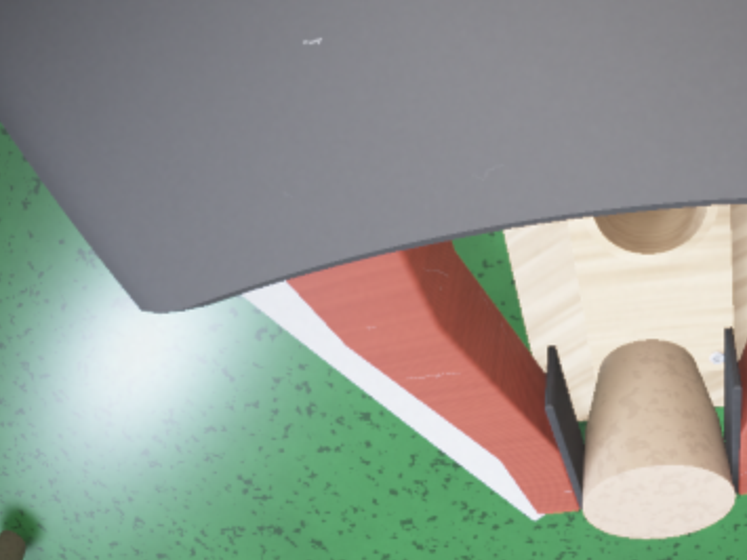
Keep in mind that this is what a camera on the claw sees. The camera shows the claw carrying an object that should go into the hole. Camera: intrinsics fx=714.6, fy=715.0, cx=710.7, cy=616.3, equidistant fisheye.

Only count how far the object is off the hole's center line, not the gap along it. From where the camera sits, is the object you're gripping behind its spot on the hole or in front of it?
Behind
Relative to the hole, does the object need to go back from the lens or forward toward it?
Forward toward the lens, 18.3 mm.
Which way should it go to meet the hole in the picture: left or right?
Right
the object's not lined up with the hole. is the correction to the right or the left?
to the right
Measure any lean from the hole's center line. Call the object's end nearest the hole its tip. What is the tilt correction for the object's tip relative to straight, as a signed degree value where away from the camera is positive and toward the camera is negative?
+17°
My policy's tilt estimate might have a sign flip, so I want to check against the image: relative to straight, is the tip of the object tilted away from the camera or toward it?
The tip is tilted toward the camera.
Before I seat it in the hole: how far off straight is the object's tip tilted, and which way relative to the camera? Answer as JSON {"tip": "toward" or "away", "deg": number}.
{"tip": "toward", "deg": 17}
